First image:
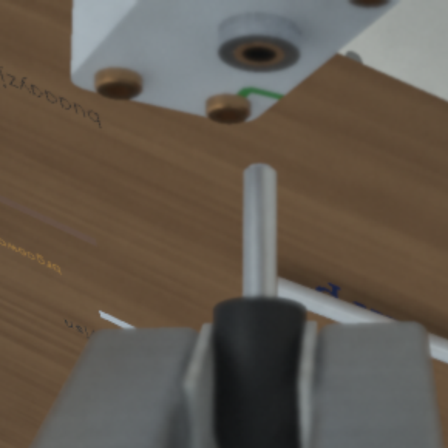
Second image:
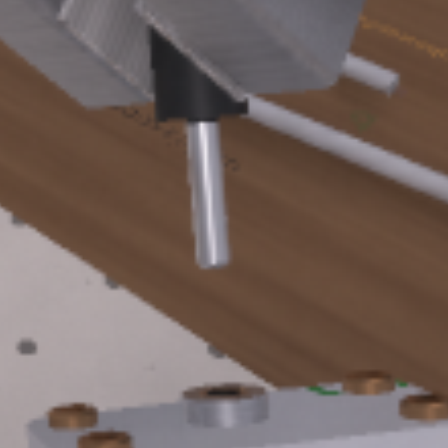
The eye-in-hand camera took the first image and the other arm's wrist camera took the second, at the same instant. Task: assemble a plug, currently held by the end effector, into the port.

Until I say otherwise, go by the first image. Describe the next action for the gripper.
It's lined up and straight, so guide it straight in.
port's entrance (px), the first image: (259, 54)
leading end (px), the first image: (260, 168)
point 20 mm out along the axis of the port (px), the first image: (260, 205)
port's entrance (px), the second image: (224, 392)
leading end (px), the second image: (214, 266)
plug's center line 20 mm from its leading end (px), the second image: (200, 100)
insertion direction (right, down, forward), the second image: [0.09, 1.00, 0.03]
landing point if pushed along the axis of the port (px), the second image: (224, 392)
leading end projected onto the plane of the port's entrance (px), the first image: (259, 54)
